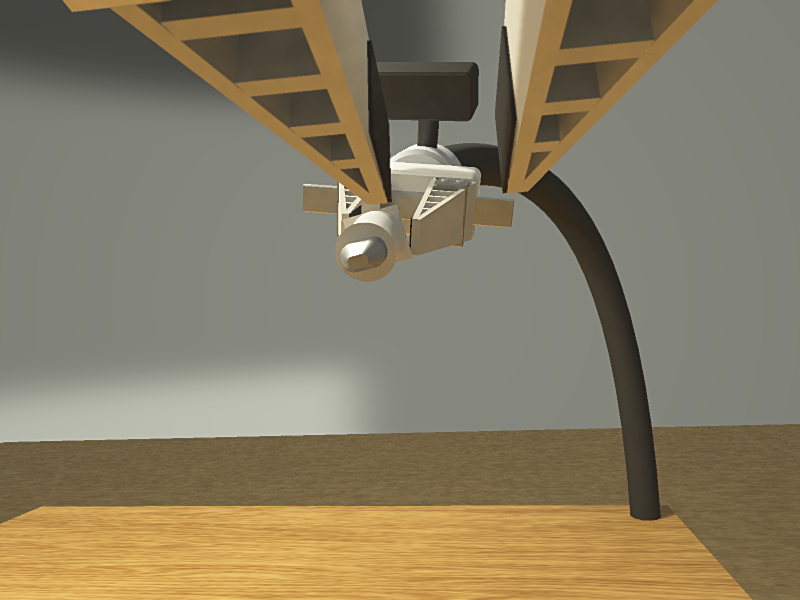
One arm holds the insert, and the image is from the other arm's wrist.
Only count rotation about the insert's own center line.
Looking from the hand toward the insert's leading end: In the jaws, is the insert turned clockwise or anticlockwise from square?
Clockwise

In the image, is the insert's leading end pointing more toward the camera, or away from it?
Toward

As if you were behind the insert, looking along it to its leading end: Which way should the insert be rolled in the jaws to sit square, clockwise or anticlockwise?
Anticlockwise

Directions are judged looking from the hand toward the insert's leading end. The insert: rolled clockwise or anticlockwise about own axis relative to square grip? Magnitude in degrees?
Clockwise, 20°

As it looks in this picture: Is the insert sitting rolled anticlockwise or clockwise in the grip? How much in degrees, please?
Anticlockwise, 20°
